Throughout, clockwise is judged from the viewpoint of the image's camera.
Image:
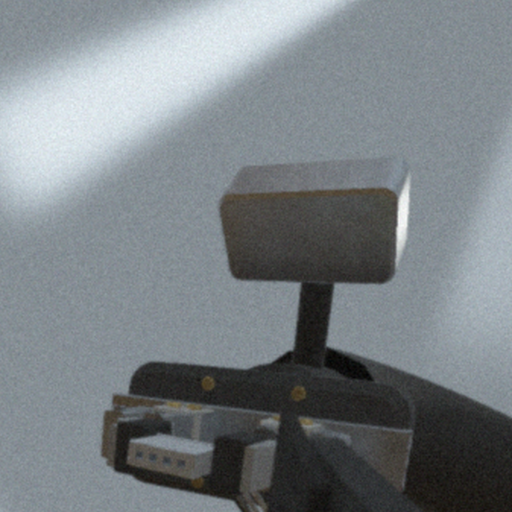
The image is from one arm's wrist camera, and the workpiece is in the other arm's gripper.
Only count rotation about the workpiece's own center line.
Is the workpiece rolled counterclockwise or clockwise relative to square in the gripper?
clockwise
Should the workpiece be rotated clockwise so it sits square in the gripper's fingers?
no
